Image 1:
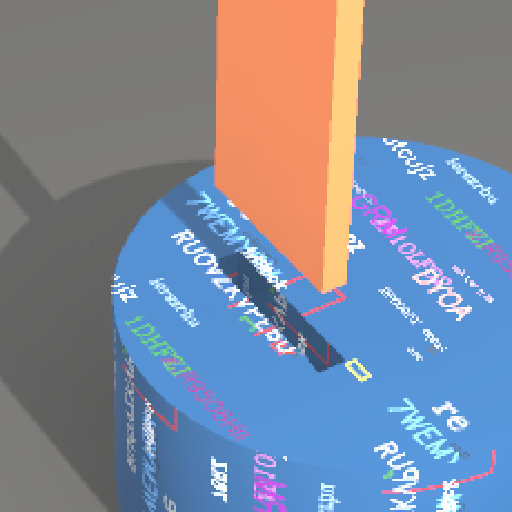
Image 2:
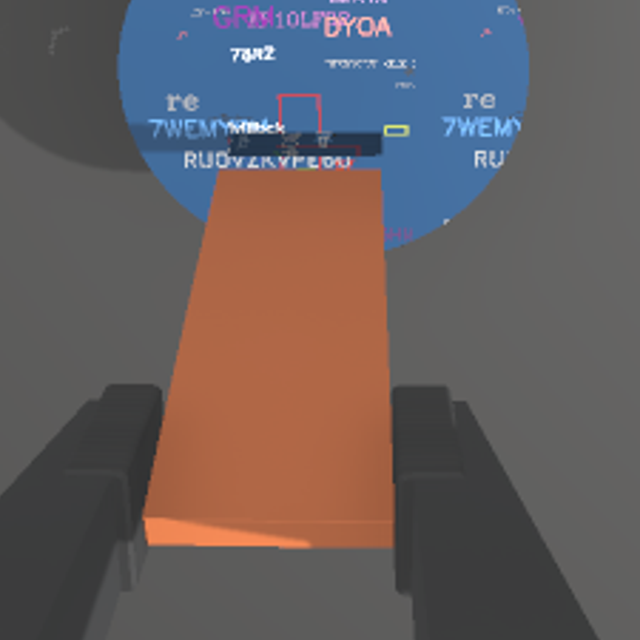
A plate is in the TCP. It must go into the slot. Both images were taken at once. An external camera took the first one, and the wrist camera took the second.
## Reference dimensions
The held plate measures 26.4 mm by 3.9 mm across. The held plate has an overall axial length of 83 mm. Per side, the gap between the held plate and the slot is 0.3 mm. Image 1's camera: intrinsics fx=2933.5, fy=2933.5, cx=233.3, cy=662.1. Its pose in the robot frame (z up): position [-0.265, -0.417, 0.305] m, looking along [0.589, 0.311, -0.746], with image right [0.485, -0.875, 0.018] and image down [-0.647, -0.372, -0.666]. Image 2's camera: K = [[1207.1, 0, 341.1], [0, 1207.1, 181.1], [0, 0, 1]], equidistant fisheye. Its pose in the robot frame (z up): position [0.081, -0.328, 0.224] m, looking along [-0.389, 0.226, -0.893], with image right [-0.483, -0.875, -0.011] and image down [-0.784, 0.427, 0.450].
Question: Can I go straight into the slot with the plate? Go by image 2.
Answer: Yes. It's lined up and straight, so push it straight in.

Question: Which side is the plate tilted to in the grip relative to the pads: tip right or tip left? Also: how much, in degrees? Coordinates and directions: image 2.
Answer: 0°
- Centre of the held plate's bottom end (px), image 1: [279, 234]
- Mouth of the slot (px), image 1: [278, 310]
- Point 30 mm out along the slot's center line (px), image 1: [284, 136]
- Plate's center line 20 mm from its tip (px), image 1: [284, 115]
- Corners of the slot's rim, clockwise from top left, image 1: [212, 261], [238, 250], [346, 360], [318, 372]
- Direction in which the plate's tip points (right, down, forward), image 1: [-0.02, 0.67, 0.75]
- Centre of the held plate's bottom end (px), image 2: [300, 179]
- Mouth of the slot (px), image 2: [304, 144]
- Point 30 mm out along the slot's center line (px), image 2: [296, 228]
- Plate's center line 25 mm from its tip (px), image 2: [292, 257]
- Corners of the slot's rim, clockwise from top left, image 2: [226, 133], [382, 132], [382, 155], [227, 156]
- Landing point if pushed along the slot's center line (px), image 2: [303, 144]
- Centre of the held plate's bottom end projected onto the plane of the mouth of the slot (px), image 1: [276, 309]
